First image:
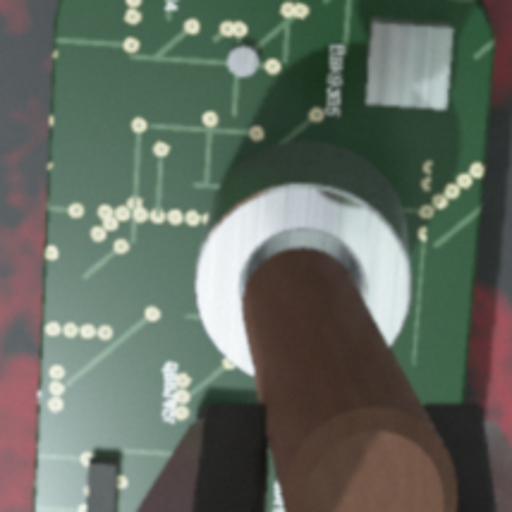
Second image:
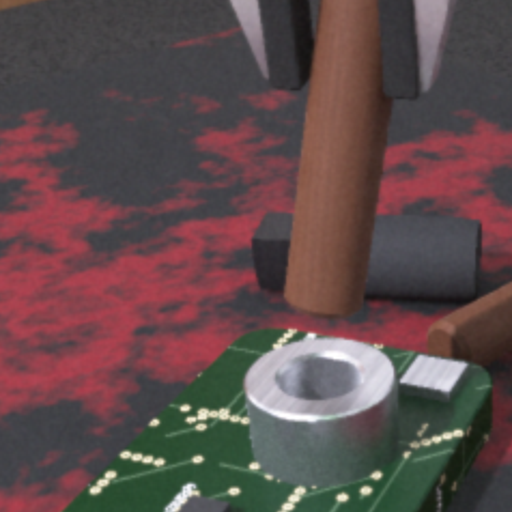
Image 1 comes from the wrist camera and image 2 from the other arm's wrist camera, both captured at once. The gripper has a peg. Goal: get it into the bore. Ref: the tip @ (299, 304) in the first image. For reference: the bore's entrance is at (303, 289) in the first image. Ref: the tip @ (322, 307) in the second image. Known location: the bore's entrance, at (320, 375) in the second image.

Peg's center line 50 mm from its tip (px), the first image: (360, 468)
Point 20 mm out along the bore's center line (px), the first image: (298, 378)
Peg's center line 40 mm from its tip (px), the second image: (355, 63)
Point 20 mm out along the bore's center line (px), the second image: (310, 270)
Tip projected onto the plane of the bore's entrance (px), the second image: (327, 364)
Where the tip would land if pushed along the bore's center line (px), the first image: (301, 259)
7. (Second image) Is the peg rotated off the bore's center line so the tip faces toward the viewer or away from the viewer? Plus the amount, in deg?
Toward, 9 degrees
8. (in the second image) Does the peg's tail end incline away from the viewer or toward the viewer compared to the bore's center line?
Away
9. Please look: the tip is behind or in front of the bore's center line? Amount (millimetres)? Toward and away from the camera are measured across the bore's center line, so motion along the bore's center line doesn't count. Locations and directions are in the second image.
Behind, 3.5 mm
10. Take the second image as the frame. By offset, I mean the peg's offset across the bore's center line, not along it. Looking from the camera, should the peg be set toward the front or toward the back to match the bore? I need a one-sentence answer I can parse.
It should be set toward the front.
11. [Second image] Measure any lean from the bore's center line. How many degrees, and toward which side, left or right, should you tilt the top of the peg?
12 degrees, left
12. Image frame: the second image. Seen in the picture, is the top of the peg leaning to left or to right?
right
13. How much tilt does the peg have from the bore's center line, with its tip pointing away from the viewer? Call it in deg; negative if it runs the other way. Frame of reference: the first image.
13
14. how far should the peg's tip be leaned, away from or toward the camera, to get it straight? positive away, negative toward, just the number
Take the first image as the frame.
-13°
